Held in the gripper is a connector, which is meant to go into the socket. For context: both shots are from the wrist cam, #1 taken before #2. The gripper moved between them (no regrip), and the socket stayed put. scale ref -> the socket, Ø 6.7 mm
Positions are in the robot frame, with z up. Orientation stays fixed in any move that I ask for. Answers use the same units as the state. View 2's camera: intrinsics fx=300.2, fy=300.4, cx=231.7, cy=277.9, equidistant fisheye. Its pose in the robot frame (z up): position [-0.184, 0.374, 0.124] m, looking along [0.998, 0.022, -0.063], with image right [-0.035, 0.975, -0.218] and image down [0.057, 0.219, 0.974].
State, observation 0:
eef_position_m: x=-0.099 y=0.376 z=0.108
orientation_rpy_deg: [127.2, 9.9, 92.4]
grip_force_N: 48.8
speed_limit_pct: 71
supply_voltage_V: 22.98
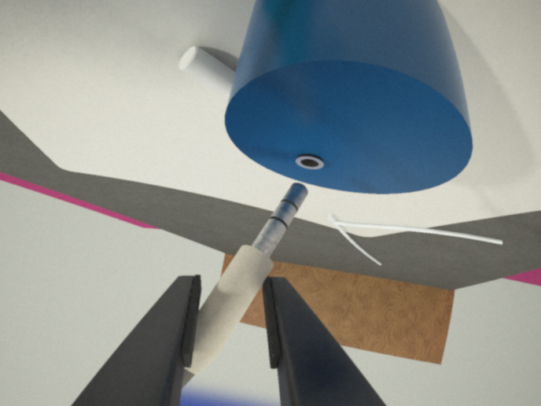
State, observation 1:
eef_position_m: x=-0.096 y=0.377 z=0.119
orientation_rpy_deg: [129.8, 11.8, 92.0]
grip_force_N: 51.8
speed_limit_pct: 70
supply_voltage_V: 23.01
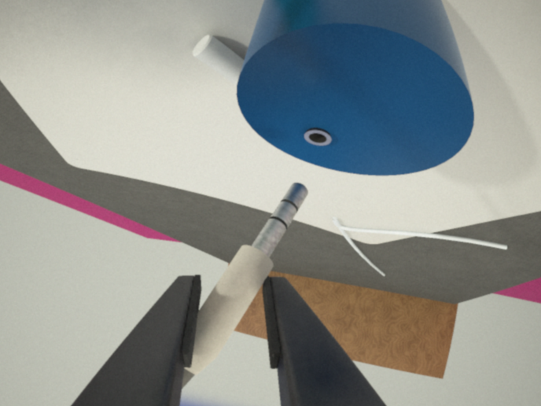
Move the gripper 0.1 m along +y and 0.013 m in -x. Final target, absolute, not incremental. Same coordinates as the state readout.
x=-0.109 y=0.477 z=0.119

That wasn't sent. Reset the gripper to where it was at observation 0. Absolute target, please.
x=-0.099 y=0.376 z=0.108
